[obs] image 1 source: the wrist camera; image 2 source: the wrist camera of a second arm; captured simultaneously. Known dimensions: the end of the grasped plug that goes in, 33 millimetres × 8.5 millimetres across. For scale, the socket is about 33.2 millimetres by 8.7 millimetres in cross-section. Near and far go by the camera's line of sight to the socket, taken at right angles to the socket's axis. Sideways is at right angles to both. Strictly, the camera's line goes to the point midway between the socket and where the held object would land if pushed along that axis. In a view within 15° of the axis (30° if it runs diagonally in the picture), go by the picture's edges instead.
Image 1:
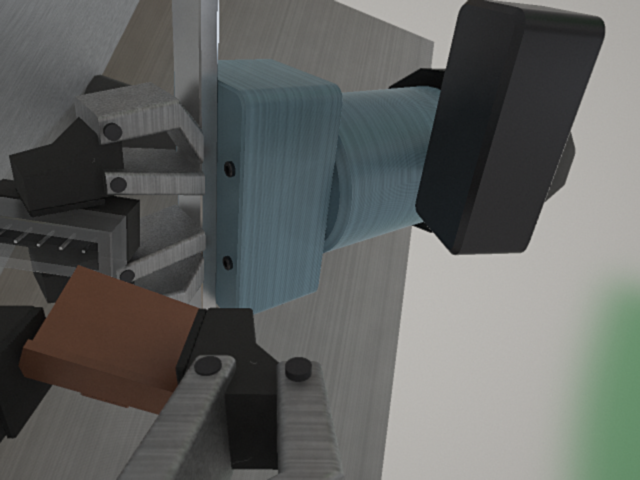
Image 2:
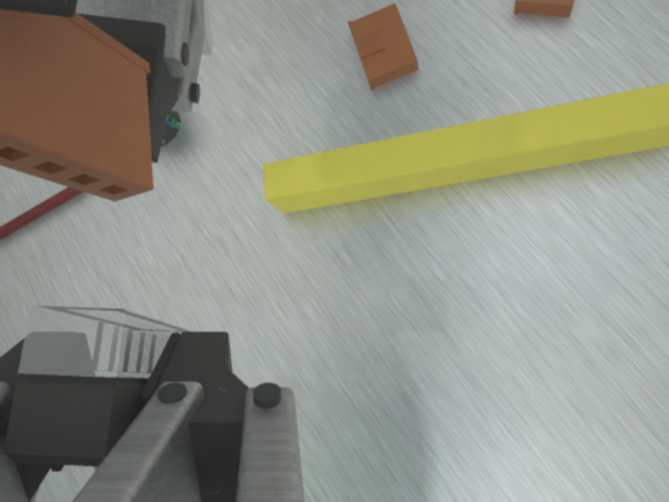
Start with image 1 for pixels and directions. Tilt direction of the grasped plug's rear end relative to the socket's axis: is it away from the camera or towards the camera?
away

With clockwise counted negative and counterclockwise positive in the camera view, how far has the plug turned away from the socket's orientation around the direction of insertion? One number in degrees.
-18.9°

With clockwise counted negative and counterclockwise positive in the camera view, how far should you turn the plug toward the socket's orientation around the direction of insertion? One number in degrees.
+18.9°

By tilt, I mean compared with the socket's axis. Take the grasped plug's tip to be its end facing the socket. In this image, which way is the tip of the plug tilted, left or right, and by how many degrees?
Left, 7.5 degrees

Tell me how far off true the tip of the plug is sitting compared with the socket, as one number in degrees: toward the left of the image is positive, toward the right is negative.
7.5°

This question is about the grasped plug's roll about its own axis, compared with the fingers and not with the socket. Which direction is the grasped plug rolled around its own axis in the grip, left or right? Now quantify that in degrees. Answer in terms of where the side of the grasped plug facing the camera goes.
27.4° right

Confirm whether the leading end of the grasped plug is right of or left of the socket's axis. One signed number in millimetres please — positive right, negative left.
28.5

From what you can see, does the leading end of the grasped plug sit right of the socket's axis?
yes
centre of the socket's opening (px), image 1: (35, 247)
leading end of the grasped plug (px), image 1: (145, 301)
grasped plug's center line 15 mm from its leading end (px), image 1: (125, 350)
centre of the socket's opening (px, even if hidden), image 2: (131, 321)
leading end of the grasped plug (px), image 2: (50, 167)
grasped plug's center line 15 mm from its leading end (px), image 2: (48, 73)
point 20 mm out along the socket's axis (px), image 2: (145, 225)
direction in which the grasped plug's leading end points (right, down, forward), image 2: [0.14, 0.97, -0.22]
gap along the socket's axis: 17.7 mm
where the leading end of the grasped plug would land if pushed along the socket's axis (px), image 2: (26, 291)
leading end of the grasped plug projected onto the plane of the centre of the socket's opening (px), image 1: (167, 264)

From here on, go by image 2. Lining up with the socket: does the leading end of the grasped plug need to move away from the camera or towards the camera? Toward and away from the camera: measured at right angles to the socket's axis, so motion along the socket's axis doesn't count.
away
